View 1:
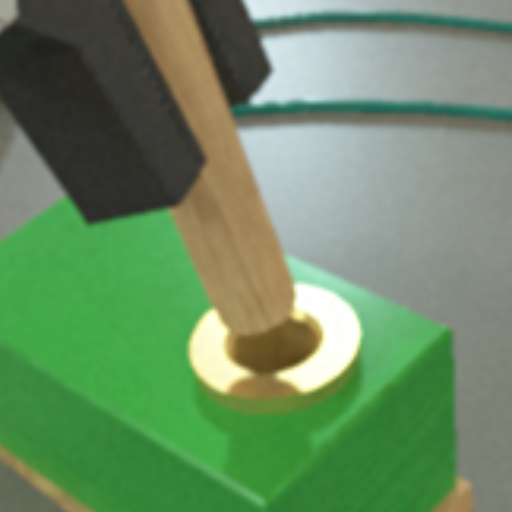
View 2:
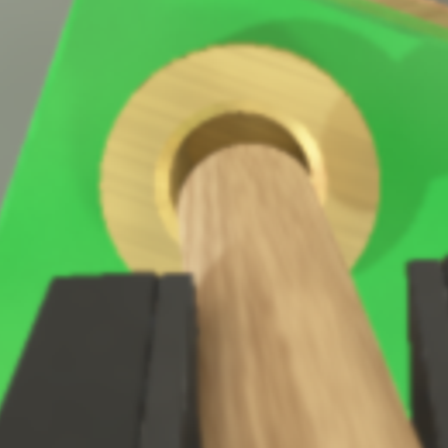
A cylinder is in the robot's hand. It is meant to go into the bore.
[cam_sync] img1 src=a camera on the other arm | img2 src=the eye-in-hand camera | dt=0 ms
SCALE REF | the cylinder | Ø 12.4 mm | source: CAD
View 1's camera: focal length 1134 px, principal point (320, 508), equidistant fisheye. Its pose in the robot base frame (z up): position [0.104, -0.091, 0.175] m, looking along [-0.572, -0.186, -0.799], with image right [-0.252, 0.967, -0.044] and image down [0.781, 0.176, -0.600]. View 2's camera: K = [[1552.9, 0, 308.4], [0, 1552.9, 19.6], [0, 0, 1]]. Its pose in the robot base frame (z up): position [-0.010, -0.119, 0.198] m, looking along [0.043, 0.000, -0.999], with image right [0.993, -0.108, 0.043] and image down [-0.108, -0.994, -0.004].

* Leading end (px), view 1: (257, 304)
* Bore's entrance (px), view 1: (273, 338)
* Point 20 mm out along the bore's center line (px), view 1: (255, 233)
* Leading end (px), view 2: (248, 212)
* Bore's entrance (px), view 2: (240, 185)
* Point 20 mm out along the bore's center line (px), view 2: (233, 228)
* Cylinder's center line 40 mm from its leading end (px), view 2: (299, 414)
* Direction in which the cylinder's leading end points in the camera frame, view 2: [-0.12, -0.19, 0.97]
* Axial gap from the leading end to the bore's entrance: 7.4 mm
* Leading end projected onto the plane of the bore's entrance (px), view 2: (250, 197)
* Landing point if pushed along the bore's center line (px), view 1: (264, 341)
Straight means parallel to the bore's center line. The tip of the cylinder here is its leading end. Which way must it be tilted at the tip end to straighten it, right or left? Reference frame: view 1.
left
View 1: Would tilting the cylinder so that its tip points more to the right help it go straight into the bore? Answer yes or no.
no
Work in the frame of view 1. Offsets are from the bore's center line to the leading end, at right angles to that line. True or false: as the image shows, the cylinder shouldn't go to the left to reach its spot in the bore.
True
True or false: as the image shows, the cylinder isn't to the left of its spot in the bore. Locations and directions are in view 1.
False
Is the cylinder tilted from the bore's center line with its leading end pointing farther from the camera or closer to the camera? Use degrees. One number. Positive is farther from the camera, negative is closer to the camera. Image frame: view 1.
+1
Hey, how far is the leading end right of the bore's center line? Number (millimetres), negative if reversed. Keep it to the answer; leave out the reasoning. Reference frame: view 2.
+0.9
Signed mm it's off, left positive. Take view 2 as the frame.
-0.9 mm
